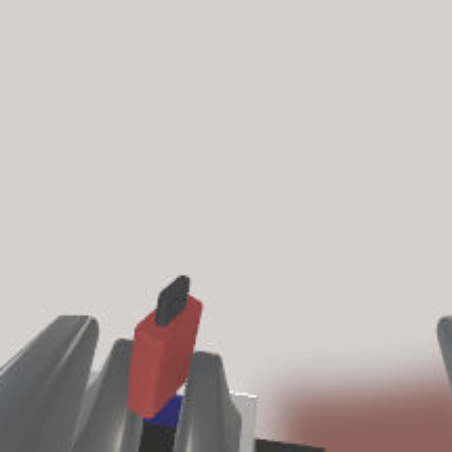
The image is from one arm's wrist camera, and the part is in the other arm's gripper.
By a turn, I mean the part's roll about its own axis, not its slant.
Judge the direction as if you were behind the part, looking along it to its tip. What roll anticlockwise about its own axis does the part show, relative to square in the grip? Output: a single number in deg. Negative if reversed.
26.9

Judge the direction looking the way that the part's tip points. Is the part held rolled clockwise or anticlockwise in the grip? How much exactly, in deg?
Anticlockwise, 26.9°

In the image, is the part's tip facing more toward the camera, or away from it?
Toward

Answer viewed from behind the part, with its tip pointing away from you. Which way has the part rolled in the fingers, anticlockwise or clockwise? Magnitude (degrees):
Anticlockwise, 26.9°

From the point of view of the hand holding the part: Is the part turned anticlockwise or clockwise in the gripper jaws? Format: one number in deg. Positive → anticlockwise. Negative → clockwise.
26.9
